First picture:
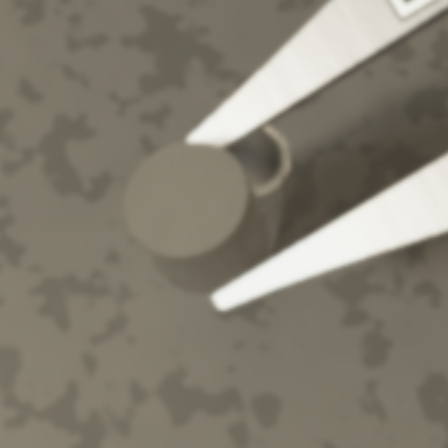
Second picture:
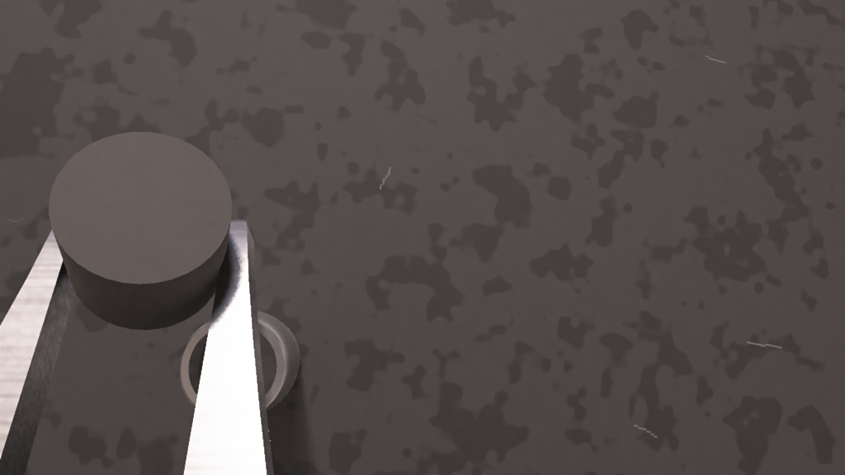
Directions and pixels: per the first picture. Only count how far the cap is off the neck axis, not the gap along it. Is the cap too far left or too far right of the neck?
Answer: left
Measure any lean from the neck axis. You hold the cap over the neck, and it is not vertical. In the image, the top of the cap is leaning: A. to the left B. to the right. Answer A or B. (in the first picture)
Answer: A
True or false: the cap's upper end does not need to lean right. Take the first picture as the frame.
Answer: false
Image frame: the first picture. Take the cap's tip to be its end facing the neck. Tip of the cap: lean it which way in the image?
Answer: Left
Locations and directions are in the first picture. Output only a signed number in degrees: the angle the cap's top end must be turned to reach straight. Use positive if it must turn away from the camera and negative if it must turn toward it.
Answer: 6
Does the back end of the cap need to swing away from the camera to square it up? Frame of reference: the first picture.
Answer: Yes
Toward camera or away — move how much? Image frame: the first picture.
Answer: 24 mm away from the camera.
